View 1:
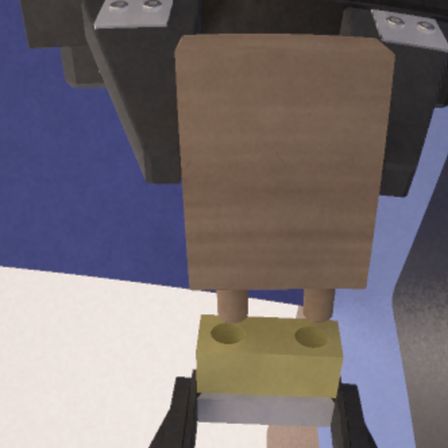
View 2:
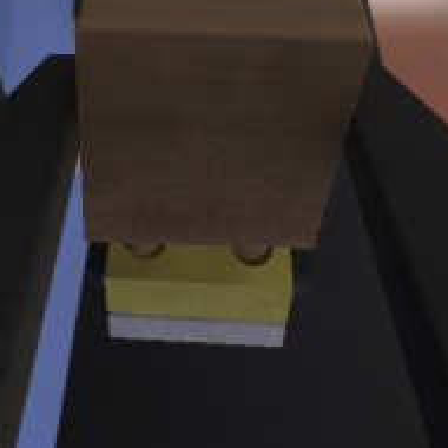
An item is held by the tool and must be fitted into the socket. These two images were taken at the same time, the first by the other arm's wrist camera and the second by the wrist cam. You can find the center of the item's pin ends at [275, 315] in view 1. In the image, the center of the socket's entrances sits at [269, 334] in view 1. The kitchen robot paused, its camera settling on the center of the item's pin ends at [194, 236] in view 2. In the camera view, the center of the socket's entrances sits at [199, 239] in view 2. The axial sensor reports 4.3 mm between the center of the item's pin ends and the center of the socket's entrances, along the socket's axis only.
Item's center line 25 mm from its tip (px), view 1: [278, 213]
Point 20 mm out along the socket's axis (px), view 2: [202, 174]
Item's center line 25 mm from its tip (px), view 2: [204, 150]
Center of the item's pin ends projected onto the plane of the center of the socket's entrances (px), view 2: [193, 249]
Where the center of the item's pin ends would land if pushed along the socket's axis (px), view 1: [274, 330]
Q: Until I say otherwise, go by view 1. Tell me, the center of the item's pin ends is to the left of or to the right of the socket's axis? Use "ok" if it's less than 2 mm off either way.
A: ok
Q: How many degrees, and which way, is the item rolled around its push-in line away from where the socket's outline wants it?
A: 2° counterclockwise.
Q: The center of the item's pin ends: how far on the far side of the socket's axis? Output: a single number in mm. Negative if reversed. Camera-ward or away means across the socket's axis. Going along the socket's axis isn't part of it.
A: 2
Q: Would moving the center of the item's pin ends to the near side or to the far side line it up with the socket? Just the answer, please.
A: Near side
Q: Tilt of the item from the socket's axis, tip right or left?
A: Right
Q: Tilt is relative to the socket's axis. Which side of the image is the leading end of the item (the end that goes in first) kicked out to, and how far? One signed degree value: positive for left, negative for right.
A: -2°
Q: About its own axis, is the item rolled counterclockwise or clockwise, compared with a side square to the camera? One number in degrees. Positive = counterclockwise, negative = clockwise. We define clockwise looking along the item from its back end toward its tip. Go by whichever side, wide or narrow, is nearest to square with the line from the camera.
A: 4
